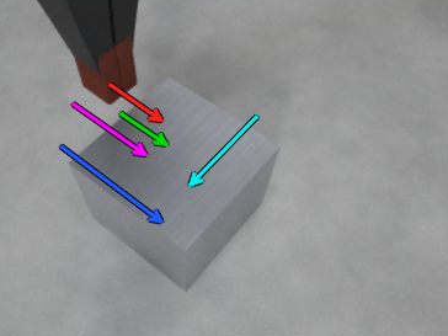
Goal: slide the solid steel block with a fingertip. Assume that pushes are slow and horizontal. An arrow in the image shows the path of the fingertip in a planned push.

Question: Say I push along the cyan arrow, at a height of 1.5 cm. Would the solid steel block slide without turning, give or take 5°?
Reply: Yes
